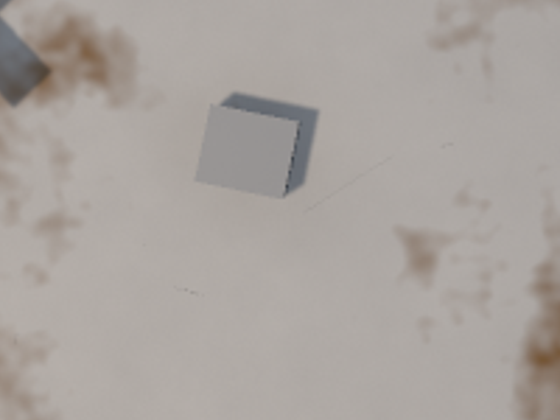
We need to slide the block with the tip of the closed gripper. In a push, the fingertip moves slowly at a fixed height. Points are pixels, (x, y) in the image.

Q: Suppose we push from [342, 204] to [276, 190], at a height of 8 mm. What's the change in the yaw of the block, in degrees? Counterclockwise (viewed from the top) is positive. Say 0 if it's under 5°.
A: -24
